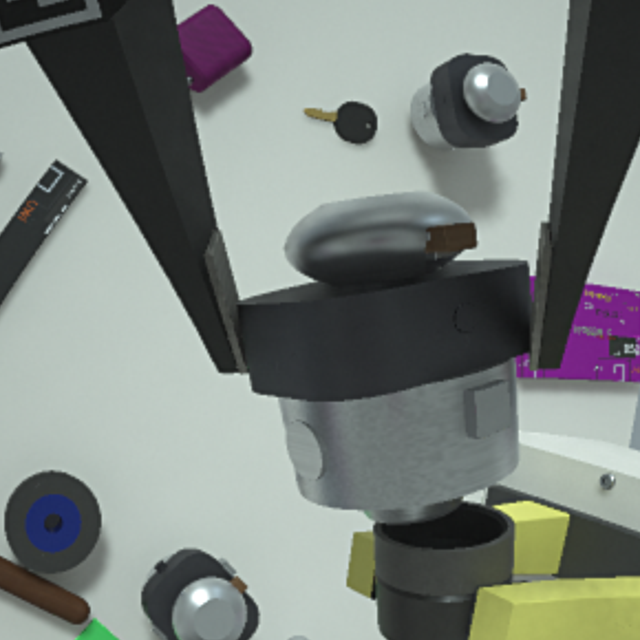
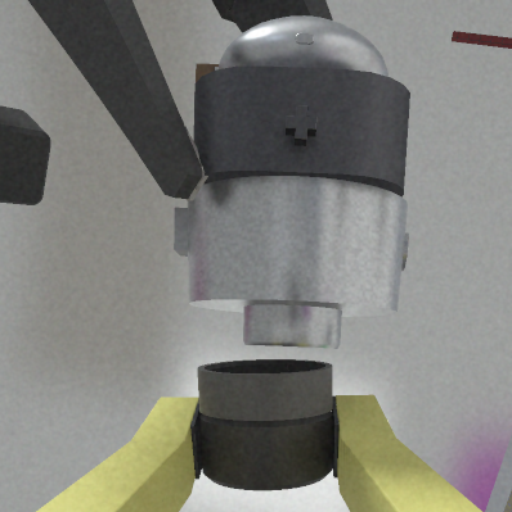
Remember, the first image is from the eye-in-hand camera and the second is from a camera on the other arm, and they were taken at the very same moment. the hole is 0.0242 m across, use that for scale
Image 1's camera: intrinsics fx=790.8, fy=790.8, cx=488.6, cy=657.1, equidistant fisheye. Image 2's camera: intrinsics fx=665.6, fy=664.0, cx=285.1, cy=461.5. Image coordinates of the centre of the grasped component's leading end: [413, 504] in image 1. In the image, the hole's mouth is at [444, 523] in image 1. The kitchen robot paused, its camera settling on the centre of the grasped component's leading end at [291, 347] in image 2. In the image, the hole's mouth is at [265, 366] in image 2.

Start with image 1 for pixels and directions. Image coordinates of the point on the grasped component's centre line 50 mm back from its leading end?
[381, 258]

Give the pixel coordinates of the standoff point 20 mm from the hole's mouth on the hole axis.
[444, 429]

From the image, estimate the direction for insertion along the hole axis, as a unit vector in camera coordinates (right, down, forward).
[-0.02, 0.85, 0.52]

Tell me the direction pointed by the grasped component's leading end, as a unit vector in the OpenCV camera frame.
[0.09, 0.83, 0.54]

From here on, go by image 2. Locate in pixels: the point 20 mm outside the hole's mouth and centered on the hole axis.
[262, 269]

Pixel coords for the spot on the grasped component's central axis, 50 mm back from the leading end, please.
[301, 102]

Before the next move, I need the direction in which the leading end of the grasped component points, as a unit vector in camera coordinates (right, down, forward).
[-0.04, 0.99, 0.16]

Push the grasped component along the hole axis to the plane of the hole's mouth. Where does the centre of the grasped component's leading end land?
[291, 364]

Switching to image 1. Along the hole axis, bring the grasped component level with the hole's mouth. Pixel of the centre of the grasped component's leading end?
[413, 520]

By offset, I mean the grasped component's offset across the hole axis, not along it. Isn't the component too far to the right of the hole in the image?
No

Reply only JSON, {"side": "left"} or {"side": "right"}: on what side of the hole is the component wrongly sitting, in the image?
{"side": "left"}

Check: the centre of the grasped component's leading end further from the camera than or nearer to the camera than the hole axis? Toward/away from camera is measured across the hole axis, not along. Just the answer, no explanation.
further

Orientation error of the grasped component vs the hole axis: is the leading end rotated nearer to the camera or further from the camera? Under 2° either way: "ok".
ok

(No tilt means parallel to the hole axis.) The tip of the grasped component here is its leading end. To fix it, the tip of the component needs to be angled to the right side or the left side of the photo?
It needs to be angled to the left side.

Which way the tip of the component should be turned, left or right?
It should be turned to the left.

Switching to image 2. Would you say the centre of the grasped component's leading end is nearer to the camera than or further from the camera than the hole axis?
further

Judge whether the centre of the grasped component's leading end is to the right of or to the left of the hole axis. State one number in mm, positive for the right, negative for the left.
6

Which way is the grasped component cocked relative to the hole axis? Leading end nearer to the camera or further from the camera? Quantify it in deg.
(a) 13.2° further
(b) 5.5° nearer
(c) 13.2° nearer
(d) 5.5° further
b

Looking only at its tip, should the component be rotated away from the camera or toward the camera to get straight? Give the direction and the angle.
Away from the camera, 5.5°
